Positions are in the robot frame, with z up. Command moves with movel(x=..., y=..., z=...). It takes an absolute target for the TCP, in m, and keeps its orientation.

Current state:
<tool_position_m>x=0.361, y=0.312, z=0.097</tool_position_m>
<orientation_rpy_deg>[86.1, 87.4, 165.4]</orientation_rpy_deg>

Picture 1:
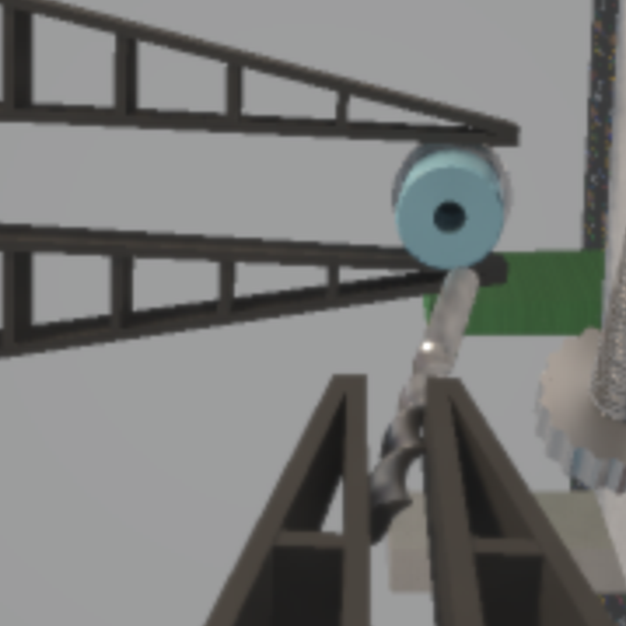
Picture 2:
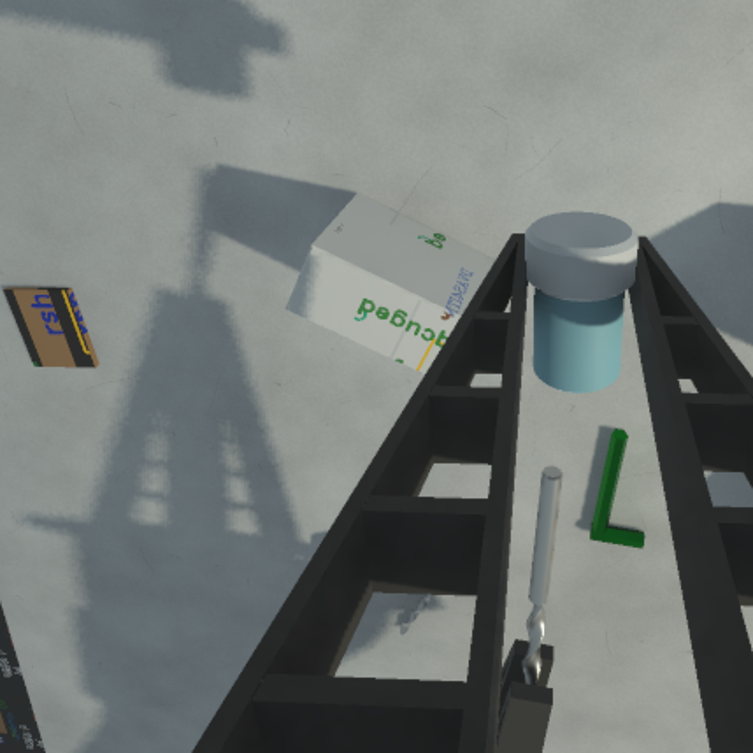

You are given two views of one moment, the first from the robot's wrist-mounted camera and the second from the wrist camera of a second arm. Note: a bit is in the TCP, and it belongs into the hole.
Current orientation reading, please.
[86.1, 87.4, 165.4]

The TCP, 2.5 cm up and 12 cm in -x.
movel(x=0.241, y=0.312, z=0.122)
